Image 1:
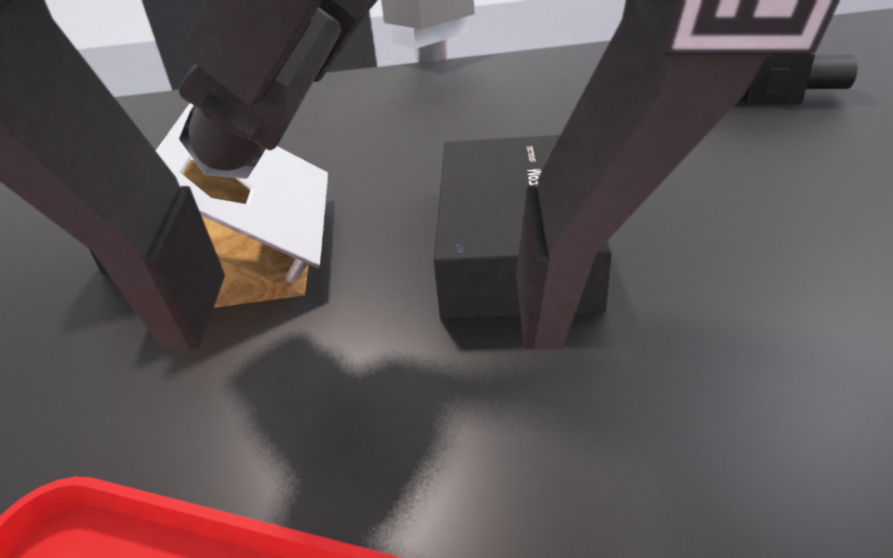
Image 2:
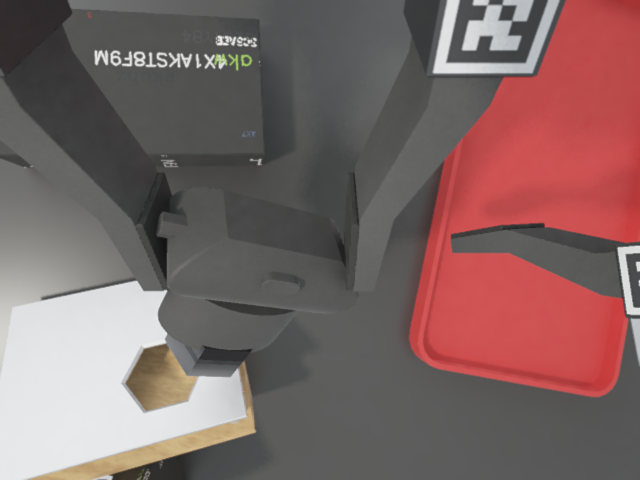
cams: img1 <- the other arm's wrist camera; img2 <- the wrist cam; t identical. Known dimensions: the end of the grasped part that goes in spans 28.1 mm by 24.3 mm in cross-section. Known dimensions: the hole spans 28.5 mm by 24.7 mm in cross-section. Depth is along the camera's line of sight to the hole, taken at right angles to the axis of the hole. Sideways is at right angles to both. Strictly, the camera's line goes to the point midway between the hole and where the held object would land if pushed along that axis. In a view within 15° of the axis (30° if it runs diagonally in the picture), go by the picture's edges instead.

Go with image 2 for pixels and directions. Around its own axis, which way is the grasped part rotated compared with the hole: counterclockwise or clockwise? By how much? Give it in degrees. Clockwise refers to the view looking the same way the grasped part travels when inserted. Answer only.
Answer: Clockwise, 4.5 degrees
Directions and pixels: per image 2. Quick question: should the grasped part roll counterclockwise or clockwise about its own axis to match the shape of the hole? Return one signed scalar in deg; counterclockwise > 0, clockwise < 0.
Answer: 4.5
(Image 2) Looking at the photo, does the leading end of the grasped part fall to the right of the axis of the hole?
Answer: Yes
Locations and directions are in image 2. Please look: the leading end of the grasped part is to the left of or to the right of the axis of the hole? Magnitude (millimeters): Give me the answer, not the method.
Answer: Right, 16 mm
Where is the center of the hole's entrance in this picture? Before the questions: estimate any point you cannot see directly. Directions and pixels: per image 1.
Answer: x=219, y=180
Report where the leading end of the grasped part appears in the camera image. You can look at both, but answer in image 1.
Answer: x=222, y=146
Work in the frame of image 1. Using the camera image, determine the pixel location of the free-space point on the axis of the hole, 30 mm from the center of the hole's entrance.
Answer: x=251, y=115
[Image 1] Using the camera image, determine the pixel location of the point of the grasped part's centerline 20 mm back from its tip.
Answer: x=239, y=114
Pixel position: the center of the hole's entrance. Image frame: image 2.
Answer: x=164, y=372
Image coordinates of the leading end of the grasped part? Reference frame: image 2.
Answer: x=206, y=344
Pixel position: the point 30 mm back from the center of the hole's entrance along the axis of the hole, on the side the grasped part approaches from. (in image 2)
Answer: x=139, y=336
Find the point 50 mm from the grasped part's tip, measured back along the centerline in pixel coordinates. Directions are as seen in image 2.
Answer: x=269, y=248
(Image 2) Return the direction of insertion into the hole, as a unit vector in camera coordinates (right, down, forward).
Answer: [-0.02, 0.62, 0.79]
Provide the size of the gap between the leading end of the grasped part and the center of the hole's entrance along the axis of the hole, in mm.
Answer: 22 mm
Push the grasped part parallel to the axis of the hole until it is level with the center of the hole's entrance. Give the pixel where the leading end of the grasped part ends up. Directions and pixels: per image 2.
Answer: x=217, y=369
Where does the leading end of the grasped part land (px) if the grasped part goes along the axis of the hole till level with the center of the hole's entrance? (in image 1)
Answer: x=197, y=197
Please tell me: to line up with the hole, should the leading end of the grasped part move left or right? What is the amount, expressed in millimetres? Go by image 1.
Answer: Right, 4 mm
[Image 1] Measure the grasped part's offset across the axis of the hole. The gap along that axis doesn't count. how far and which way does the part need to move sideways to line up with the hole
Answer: 4 mm right
